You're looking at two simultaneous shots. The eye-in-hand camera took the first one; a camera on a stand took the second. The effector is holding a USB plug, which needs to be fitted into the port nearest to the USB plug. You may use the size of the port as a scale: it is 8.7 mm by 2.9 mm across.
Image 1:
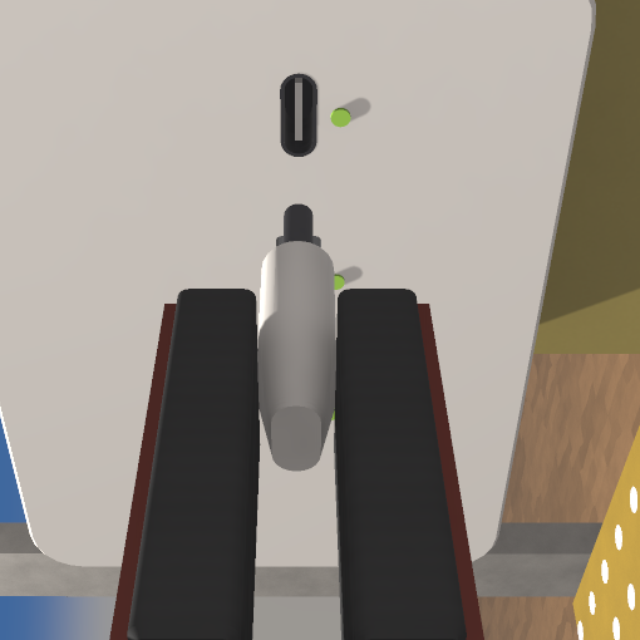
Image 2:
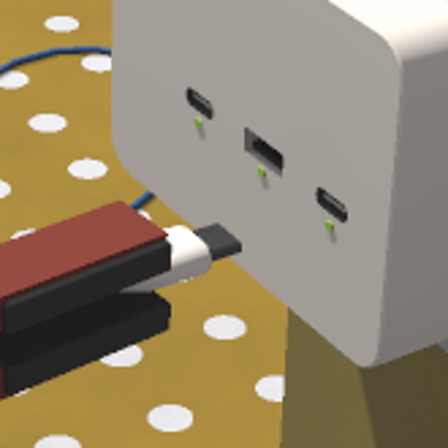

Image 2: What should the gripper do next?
It's lined up and straight, so push it straight in.
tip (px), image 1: (298, 241)
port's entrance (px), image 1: (298, 116)
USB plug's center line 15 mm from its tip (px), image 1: (297, 355)
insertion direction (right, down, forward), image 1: [0.00, -0.68, 0.73]
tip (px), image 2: (229, 237)
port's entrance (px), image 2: (331, 204)
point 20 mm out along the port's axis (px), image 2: (236, 235)
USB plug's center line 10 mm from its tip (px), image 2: (179, 253)
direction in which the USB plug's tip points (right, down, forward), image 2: [0.77, -0.28, 0.57]
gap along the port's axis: 21 mm
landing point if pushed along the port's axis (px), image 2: (331, 204)
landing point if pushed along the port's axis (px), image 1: (298, 116)
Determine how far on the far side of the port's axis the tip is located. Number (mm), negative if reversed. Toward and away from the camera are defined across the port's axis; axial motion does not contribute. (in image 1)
0
